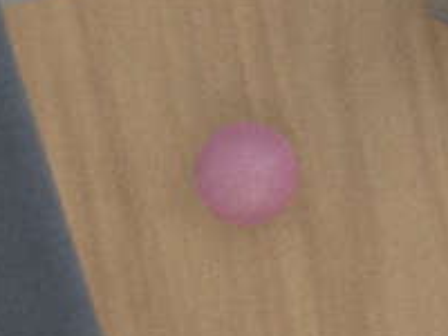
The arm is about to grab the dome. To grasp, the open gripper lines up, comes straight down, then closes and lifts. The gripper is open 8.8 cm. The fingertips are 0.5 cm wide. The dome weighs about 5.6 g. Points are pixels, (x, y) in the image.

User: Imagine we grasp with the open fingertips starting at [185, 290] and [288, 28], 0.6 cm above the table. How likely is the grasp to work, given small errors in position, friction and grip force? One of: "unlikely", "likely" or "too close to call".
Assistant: too close to call
